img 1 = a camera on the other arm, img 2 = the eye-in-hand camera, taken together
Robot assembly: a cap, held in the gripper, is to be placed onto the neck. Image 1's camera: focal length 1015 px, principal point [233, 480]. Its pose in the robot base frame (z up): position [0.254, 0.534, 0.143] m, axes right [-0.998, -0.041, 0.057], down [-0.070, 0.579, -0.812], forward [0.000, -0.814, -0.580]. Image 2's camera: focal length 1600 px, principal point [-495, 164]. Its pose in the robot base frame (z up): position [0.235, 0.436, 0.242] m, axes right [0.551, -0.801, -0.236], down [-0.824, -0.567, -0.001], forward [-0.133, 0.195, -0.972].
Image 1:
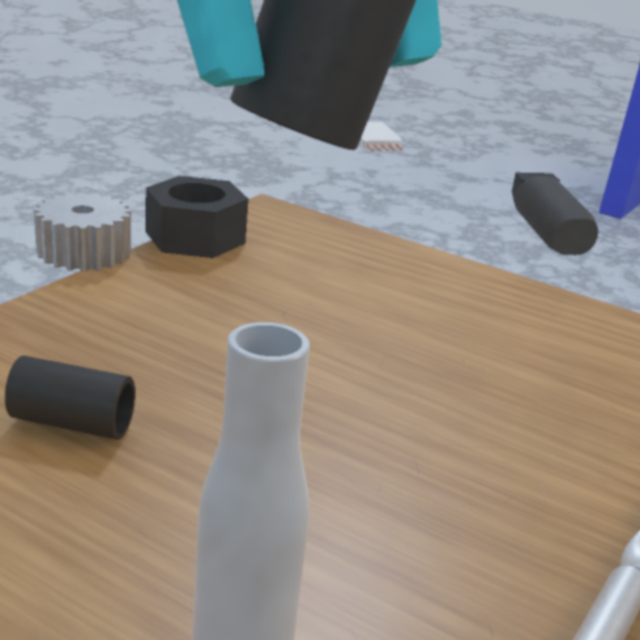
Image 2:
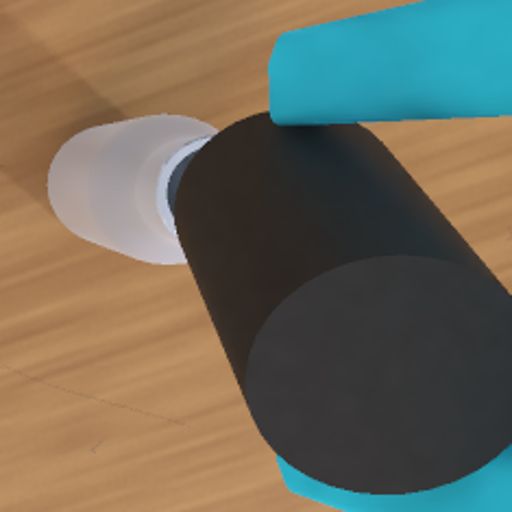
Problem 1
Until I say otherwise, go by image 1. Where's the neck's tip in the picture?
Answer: [268, 340]
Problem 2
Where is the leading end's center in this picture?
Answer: [293, 125]
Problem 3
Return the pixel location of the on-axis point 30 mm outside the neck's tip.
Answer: [288, 116]
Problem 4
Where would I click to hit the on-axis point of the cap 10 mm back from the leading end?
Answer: [324, 40]
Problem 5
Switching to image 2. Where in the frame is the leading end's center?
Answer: [286, 206]
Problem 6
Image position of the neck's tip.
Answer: [218, 193]
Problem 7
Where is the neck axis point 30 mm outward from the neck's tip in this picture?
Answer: [295, 200]
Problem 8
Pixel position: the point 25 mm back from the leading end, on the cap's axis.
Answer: [373, 350]
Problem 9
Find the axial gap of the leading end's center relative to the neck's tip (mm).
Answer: 29 mm
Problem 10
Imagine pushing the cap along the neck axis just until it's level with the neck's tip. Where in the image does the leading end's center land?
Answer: [213, 199]
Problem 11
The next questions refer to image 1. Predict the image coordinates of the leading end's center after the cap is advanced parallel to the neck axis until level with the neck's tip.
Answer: [273, 340]
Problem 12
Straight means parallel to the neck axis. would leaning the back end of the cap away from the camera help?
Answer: no
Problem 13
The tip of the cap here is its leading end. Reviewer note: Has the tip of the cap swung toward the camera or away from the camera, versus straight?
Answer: The tip has swung 12° toward the camera.
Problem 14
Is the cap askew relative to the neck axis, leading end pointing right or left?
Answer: left
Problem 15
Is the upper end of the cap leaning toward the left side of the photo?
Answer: No
